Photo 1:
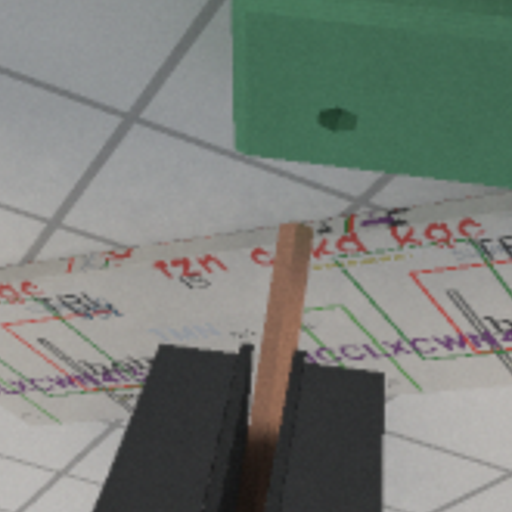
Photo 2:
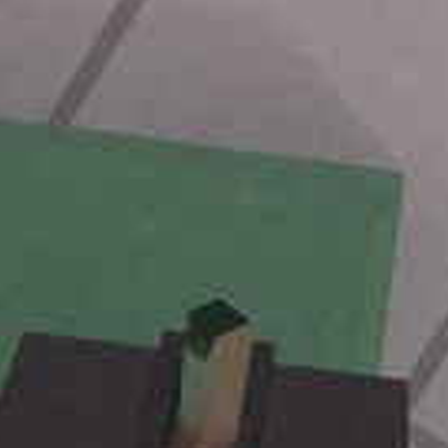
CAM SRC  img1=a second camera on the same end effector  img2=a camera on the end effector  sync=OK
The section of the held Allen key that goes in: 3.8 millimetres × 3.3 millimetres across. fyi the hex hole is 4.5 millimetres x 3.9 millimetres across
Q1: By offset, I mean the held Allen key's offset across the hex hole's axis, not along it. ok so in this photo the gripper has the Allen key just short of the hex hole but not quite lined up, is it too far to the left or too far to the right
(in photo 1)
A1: too far to the left
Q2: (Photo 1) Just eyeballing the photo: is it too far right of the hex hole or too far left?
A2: It's too far left.
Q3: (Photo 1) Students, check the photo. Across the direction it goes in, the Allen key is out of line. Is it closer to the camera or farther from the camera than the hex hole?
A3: Farther
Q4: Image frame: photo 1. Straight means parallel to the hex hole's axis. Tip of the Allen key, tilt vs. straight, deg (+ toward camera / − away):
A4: 2°
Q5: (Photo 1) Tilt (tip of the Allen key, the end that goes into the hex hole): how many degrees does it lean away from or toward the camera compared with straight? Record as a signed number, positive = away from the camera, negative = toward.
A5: -2°
